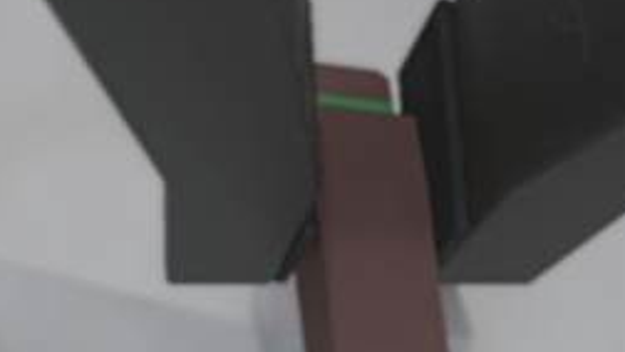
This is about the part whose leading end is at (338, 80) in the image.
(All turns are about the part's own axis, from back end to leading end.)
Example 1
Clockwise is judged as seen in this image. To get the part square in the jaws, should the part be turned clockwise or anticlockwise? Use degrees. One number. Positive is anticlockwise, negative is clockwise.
9
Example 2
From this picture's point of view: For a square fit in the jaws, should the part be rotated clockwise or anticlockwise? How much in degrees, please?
Anticlockwise, 9 deg
